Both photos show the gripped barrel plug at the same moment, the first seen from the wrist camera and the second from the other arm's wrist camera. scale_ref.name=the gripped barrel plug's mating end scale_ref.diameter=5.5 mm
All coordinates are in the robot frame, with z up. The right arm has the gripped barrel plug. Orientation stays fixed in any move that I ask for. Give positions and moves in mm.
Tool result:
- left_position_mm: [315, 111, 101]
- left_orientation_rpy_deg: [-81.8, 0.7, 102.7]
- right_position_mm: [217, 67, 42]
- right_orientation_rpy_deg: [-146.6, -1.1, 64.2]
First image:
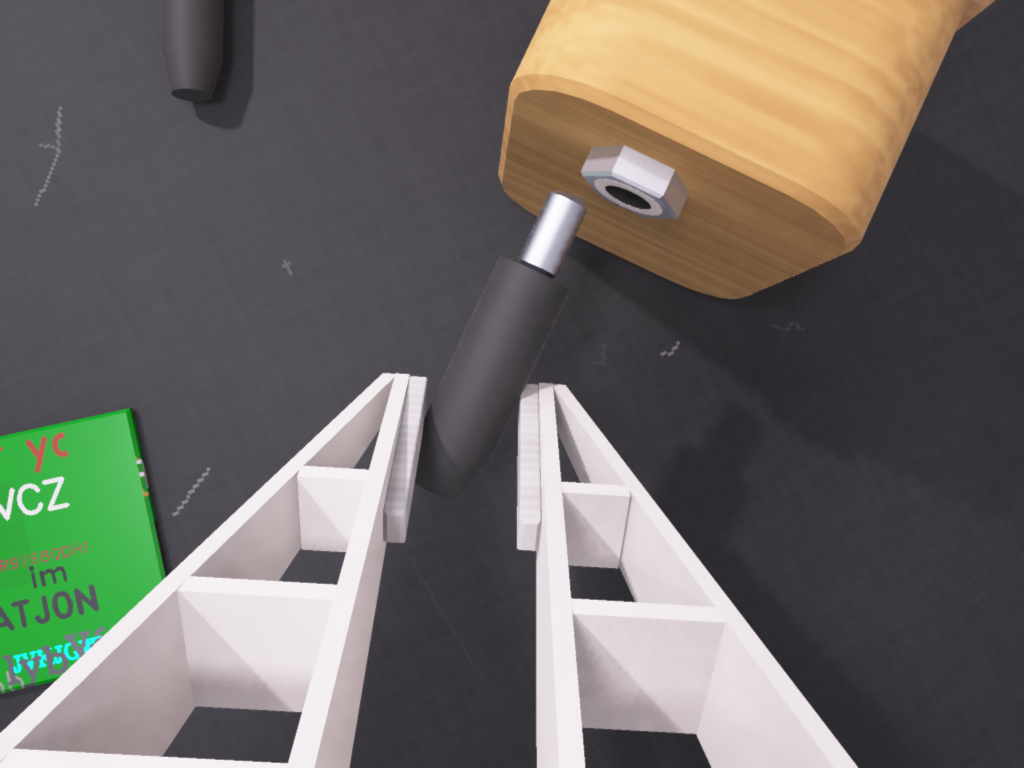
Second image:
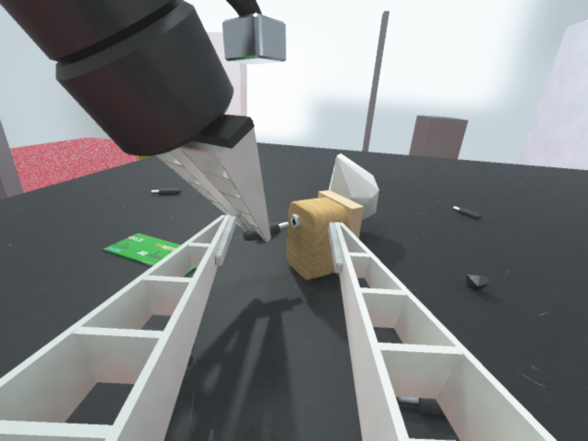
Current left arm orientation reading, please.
[-81.8, 0.7, 102.7]
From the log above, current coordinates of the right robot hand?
[217, 67, 42]
